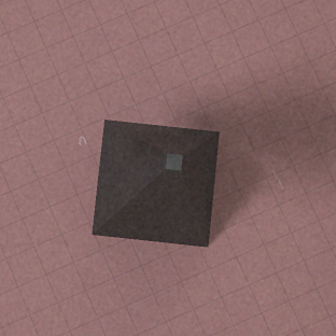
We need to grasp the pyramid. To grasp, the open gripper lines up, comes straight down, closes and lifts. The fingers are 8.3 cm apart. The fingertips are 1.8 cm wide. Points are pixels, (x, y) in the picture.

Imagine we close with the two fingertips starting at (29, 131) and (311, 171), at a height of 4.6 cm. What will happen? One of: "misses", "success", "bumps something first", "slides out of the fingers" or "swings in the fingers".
success
